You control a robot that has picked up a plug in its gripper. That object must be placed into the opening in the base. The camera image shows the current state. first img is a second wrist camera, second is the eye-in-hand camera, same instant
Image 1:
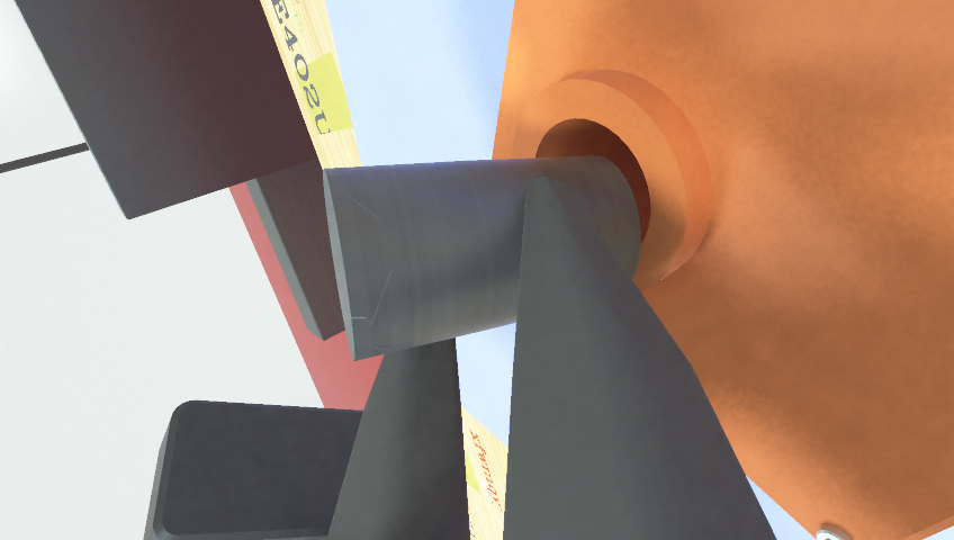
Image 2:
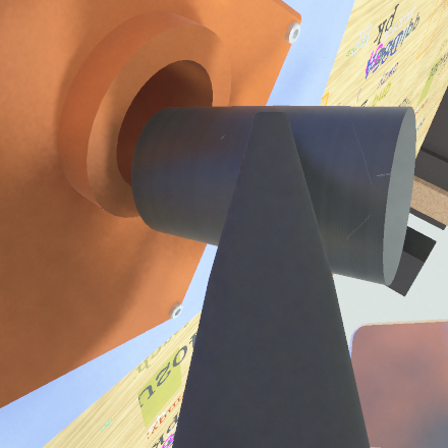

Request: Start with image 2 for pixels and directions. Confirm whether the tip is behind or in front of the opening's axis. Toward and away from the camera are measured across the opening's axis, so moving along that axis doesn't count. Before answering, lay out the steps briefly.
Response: Image 2: tip at [172, 170], opening at [169, 127]
Image 1: tip at [597, 228], opening at [586, 193]
Let g be the gap along the axis, d the offset away from image 2's camera, and s the offset downward in image 2
s ≈ 6.7 mm
In image 2 it looks 4.1 mm out along the axis: 0.84 g + 0.55 d - 0.02 s = 4.1
In image 1 it looks 0.8 mm out along the axis: 0.73 g - 0.65 d - 0.23 s = 0.8
Solving: g = 4.3 mm, d = 1.2 mm
So: Behind
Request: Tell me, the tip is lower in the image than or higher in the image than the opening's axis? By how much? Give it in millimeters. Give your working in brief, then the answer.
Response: Tip at [172, 170], opening at [169, 127]
Gap along the axis ≈ 4.3 mm
Pushed straight in, it lands at [154, 160]
Its miss has a component of 35.5 px toward the bottom of the picture
Scale that way ≈ 5.31 px/mm
Offset = 35.5 / 5.31 = 6.7 mm
So: Lower, 6.7 mm
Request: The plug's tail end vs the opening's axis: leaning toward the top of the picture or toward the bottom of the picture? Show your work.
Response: Tip at [172, 170]
30 mm back along its center line: [327, 188]
If it were straight, that would be at [308, 251]
The difference has a component of 63.2 px toward the top of the picture
At about 6.09 px/mm, that's 63.2 / 6.09 = 10.4 mm
Its tail end leans asin(10.4 / 30) = 20° that way, so its tip points toward the bottom of the picture
So: Up
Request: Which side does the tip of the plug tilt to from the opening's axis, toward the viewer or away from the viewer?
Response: Away
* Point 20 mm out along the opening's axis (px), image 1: [499, 236]
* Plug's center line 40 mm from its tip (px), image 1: [351, 263]
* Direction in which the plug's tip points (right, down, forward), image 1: [0.95, -0.15, 0.29]
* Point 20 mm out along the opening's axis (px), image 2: [256, 175]
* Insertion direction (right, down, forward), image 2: [-0.82, -0.47, 0.33]
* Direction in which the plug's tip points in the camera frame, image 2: [-0.91, -0.13, 0.39]
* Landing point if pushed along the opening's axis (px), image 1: [614, 218]
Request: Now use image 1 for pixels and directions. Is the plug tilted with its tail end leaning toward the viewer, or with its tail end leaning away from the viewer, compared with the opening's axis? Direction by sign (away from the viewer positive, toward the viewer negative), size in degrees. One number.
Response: 11
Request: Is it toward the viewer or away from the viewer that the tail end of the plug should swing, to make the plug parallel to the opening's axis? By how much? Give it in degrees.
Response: Toward, 11 degrees
